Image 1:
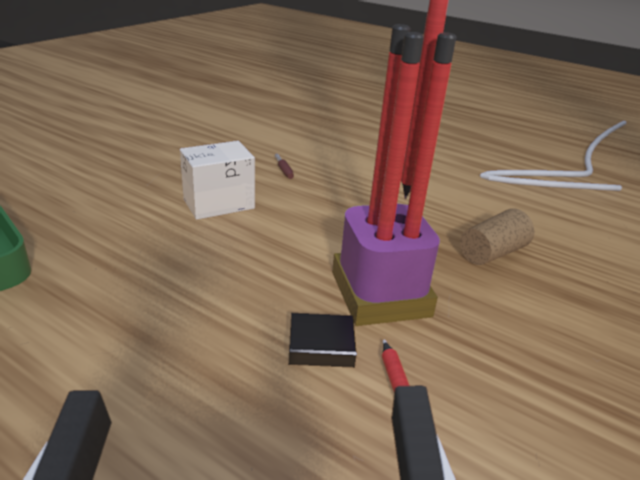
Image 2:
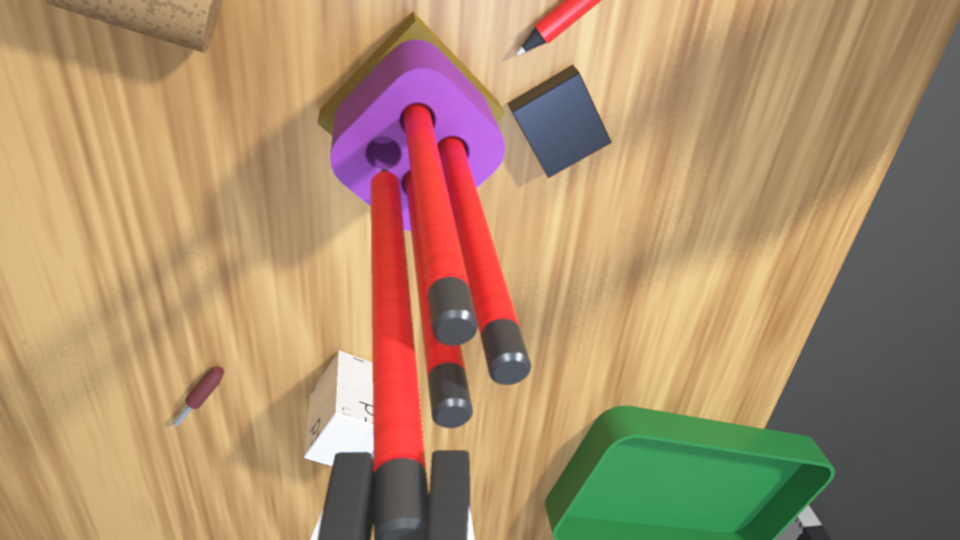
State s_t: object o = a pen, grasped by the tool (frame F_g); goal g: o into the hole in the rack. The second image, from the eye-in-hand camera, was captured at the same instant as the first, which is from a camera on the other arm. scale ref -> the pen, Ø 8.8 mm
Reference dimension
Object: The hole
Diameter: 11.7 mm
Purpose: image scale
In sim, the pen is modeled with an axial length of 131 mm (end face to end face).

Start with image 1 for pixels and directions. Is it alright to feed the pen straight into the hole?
Yes. It's lined up and straight, so slide it straight in.
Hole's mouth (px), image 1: [400, 218]
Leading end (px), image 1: [405, 199]
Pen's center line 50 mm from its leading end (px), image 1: [419, 116]
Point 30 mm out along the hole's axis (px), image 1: [408, 172]
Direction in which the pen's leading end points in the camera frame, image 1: [-0.06, 0.85, 0.53]
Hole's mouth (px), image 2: [383, 153]
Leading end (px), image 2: [384, 168]
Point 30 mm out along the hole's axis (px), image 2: [385, 195]
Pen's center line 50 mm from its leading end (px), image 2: [388, 252]
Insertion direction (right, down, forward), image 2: [-0.15, -0.56, 0.82]
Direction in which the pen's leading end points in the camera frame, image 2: [-0.14, -0.56, 0.82]
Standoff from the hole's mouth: 13 mm
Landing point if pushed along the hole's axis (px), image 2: [383, 151]
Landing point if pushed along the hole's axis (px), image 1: [402, 218]
